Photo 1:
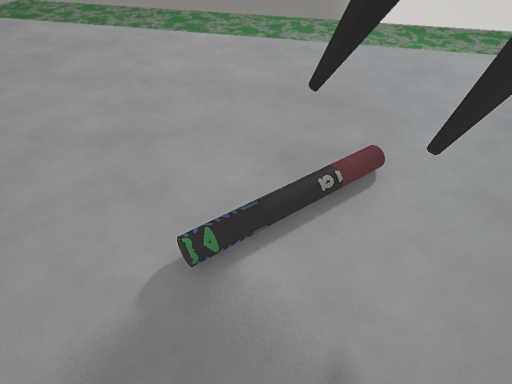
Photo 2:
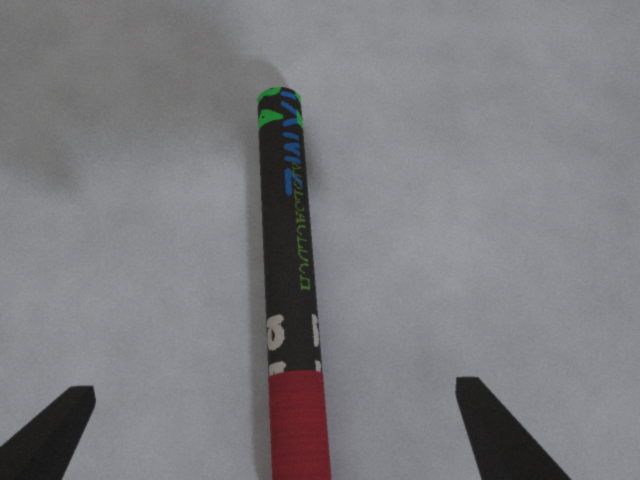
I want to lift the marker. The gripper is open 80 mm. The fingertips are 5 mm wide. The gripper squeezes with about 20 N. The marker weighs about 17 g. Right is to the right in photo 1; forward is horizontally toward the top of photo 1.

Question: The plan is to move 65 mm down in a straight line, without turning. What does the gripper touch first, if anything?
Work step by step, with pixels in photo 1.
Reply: Path of the gripper's tip: (362, 115) to (340, 204)
Height above the table: 48 mm to -17 mm
After 47 mm, a finger hits the table at (398, 222).
Answer: The table
